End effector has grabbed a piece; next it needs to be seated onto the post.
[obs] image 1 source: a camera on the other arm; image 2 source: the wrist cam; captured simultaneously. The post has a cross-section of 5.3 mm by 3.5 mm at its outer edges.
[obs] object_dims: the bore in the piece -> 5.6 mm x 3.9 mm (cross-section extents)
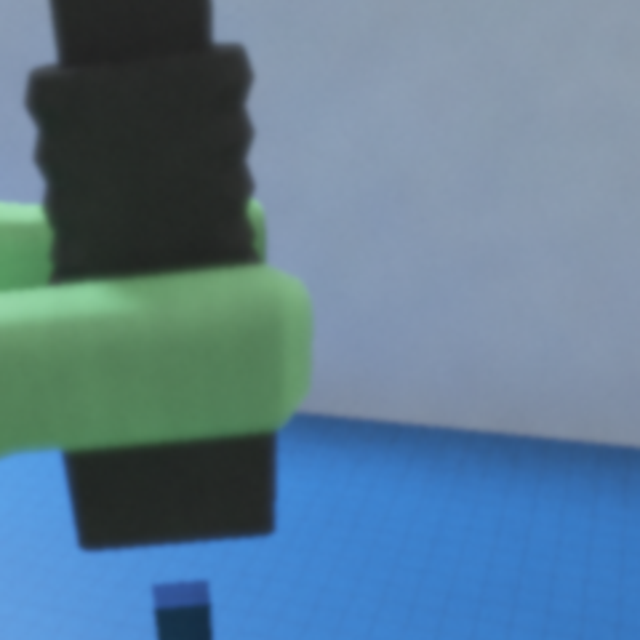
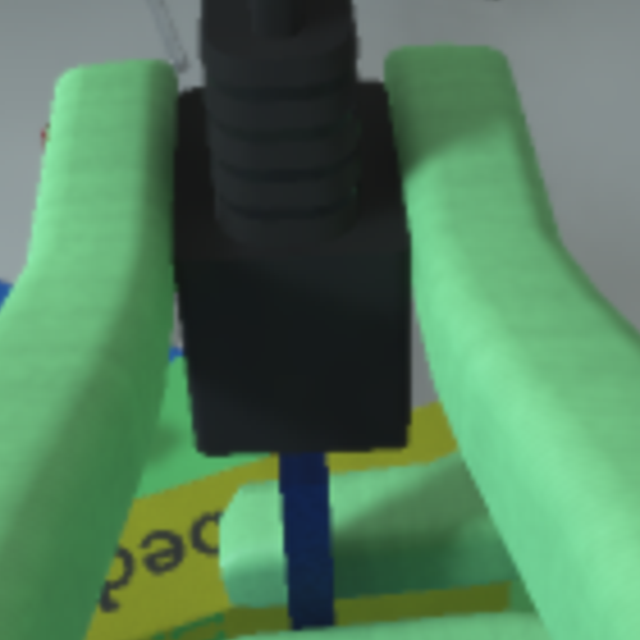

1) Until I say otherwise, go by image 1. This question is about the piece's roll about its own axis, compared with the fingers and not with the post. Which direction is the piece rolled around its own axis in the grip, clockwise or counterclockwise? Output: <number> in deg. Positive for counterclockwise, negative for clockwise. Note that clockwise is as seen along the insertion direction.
0
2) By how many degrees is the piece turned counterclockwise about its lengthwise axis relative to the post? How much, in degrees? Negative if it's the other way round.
0
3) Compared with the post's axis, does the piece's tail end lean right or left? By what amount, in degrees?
0 degrees
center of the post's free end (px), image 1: (181, 593)
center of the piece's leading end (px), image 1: (173, 499)
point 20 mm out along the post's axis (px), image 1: (163, 389)
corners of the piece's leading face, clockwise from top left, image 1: (84, 467), (255, 451), (278, 538), (77, 555)
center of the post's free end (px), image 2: (302, 452)
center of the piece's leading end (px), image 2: (296, 357)
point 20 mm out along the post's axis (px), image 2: (290, 254)
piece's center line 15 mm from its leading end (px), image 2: (287, 195)
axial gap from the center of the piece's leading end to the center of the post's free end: 10.1 mm
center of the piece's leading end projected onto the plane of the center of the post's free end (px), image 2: (302, 452)
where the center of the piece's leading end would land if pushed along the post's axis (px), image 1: (181, 593)
